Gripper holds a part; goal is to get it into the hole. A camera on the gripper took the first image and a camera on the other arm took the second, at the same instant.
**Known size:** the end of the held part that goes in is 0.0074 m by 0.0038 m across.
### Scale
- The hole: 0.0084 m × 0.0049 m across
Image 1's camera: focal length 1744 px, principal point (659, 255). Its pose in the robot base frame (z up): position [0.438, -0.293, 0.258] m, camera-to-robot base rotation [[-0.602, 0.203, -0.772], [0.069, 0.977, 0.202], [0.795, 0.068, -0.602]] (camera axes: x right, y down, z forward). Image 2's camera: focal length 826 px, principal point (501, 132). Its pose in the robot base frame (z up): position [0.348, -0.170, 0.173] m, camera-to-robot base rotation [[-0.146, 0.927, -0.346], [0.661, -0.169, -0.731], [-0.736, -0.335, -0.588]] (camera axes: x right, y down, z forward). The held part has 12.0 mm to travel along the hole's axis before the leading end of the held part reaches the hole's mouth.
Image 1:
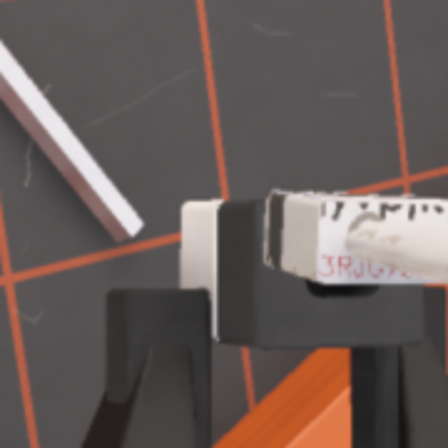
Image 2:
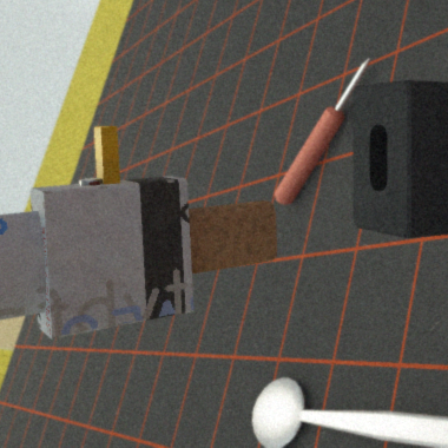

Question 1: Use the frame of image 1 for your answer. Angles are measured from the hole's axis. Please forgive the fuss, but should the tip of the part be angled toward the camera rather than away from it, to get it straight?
Yes
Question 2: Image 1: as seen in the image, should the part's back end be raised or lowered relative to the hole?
it should be raised.
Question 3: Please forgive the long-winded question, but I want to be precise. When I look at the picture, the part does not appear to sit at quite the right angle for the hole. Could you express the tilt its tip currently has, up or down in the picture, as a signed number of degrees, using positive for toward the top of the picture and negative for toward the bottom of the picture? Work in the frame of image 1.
+4°
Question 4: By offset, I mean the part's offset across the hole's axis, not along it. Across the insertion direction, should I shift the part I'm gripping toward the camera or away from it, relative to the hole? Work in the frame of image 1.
I should shift it away from the camera.
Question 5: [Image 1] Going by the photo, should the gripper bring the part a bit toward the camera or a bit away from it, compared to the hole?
A bit away from the camera, 9 mm.
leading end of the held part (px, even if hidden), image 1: (307, 221)
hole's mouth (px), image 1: (343, 274)
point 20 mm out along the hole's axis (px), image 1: (427, 279)
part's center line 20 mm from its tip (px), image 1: (383, 238)
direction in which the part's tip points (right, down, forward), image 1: [-0.50, -0.09, 0.86]
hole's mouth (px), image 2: (378, 157)
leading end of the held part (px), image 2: (270, 230)
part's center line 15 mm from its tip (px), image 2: (142, 247)
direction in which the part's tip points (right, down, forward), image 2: [0.77, -0.05, 0.64]
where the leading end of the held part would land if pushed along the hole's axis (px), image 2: (359, 223)
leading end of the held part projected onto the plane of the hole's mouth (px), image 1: (262, 221)
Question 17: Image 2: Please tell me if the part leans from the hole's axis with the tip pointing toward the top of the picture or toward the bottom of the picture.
up
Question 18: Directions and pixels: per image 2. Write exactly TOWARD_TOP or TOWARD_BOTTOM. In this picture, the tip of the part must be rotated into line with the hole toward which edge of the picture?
TOWARD_BOTTOM
